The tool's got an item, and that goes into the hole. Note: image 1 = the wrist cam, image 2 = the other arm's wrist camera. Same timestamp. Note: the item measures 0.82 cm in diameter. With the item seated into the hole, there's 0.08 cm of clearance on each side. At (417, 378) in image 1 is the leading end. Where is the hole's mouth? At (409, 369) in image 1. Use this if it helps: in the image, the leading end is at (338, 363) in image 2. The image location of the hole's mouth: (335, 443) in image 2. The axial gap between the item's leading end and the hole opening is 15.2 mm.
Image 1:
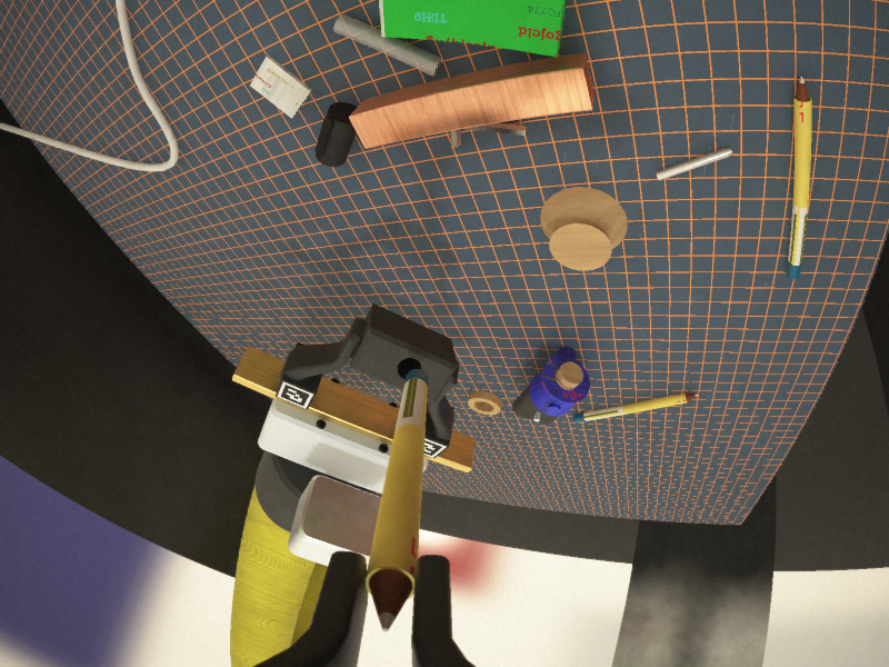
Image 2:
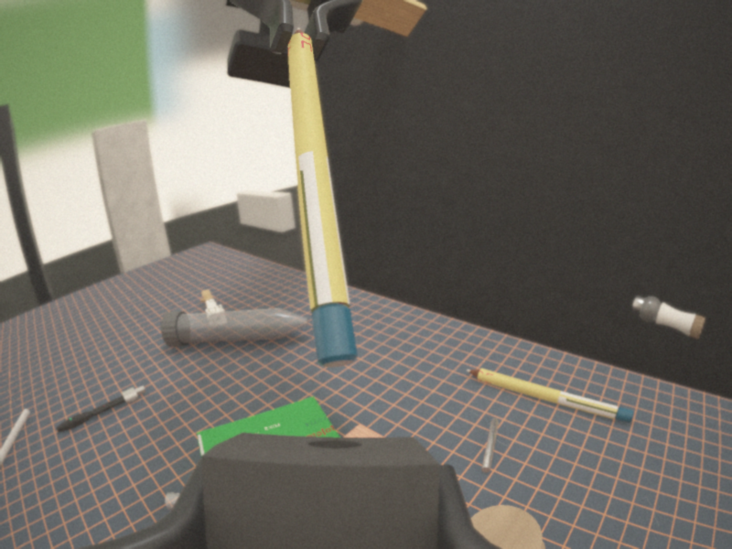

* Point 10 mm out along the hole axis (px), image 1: (410, 381)
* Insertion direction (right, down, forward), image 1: [-0.09, -0.41, 0.91]
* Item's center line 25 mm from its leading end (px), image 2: (322, 252)
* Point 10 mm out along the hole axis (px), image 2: (335, 390)
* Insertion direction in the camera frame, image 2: [0.00, 0.97, -0.25]
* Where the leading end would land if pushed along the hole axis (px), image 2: (338, 439)
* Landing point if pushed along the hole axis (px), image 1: (415, 359)
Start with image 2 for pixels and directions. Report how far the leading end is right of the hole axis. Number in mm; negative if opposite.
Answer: 1
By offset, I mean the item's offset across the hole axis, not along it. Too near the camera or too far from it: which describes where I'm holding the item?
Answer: Too far from it.
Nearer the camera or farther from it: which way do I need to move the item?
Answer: Nearer the camera.
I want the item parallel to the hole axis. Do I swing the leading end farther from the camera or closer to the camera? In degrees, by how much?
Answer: 9° farther
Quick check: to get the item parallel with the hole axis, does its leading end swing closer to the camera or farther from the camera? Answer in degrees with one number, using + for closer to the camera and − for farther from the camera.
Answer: -9
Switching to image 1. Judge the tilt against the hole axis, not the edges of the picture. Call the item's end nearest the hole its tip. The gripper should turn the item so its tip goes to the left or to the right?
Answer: So the tip goes to the left.
